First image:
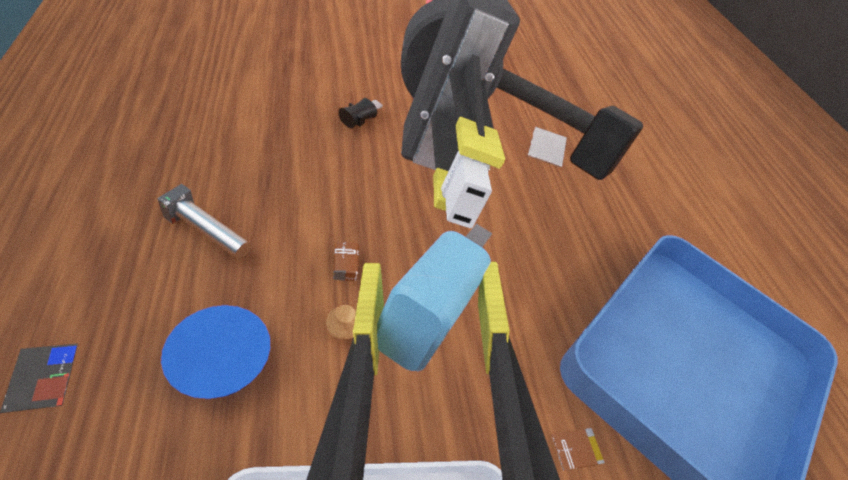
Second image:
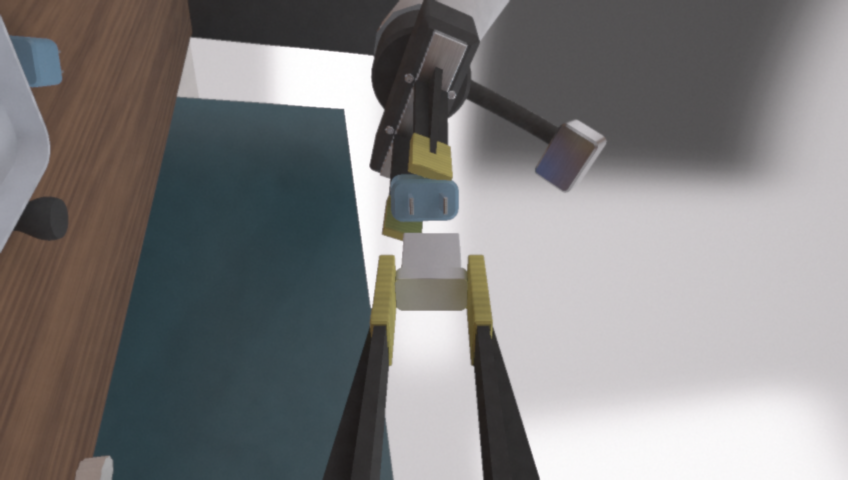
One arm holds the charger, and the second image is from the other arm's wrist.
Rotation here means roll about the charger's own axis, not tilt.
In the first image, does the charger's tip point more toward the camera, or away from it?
Away

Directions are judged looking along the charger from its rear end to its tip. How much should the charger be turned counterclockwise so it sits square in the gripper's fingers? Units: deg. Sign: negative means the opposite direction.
22.3

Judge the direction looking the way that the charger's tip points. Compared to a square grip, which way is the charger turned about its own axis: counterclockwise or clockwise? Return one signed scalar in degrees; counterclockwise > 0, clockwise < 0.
-22.3
